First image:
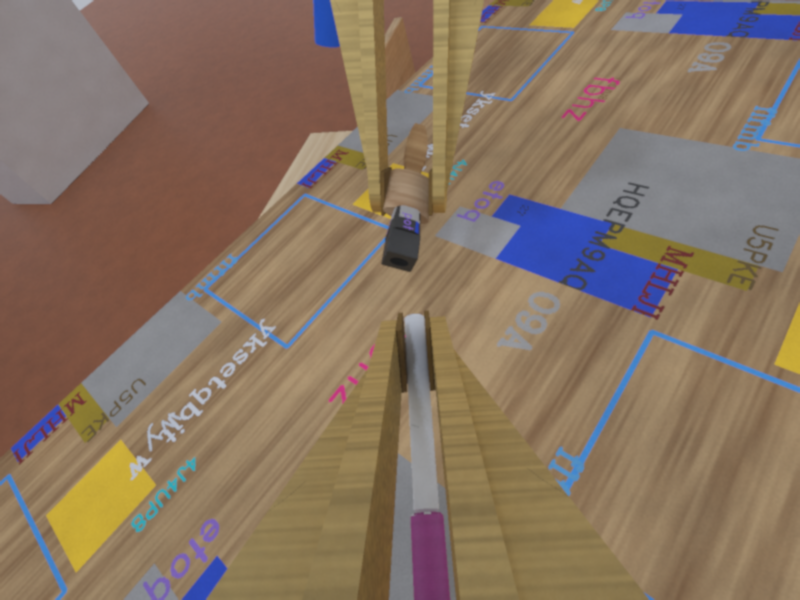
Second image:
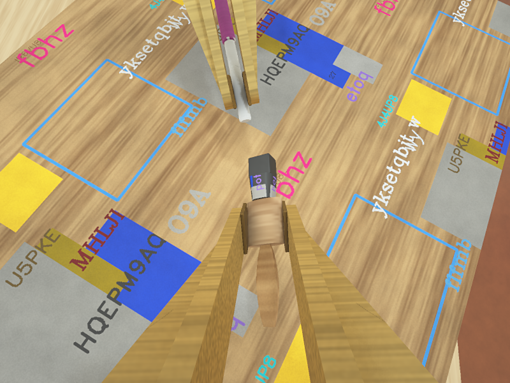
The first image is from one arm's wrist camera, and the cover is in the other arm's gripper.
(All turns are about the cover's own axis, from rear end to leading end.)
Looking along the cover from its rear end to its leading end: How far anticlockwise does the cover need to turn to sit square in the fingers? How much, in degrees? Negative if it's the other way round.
-22

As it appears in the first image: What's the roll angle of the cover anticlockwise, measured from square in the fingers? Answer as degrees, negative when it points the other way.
-22

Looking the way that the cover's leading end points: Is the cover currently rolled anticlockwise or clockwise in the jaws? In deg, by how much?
anticlockwise, 22°
